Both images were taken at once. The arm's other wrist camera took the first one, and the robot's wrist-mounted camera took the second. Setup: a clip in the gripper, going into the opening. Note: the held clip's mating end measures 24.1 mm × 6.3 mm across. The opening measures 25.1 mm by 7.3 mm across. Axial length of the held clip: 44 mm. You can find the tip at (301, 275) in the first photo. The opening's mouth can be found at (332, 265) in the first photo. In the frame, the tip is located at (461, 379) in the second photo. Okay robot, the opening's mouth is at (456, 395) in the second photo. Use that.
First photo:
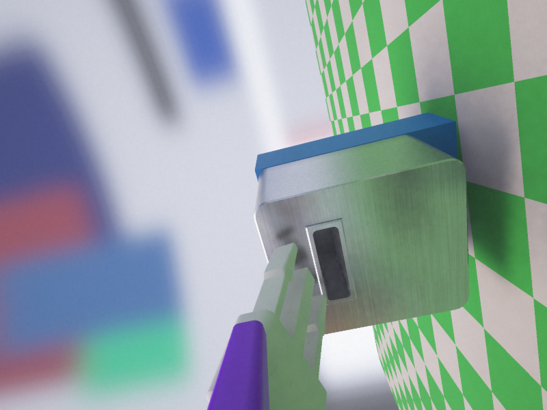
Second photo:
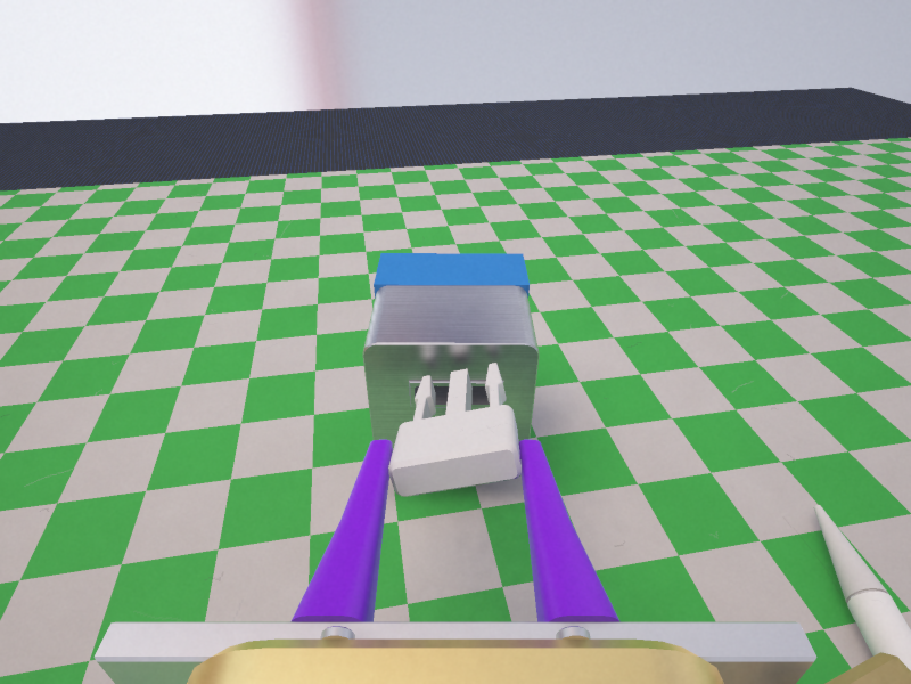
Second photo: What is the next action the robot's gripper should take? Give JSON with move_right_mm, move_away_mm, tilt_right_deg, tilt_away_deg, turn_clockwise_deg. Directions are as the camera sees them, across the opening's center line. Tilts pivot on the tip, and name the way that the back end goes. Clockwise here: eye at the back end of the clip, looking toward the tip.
{"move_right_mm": -1.6, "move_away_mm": 9.3, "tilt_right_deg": 3, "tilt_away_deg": 13, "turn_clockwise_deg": 14}

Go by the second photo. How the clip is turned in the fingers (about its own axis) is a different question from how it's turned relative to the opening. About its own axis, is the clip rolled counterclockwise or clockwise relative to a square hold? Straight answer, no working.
counterclockwise

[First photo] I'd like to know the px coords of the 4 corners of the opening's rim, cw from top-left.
(311, 231), (337, 225), (351, 296), (328, 301)

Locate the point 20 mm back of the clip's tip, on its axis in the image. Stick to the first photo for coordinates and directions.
(289, 331)

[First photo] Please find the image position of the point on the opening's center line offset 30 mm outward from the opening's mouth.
(356, 346)

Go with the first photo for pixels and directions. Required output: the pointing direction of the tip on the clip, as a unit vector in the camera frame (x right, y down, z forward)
[0.21, -0.47, 0.85]

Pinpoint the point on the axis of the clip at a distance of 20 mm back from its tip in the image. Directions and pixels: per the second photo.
(458, 415)

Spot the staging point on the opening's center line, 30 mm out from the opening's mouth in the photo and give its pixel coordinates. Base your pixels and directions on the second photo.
(456, 473)

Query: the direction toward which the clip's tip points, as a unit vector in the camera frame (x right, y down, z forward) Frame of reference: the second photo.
[0.05, -0.39, 0.92]

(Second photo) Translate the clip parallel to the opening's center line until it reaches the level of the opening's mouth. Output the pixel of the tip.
(461, 371)

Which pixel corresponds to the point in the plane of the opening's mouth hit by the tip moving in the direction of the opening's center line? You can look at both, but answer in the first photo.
(300, 267)

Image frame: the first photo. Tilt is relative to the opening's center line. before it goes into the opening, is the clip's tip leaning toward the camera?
yes

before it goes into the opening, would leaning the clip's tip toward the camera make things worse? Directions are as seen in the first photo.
yes
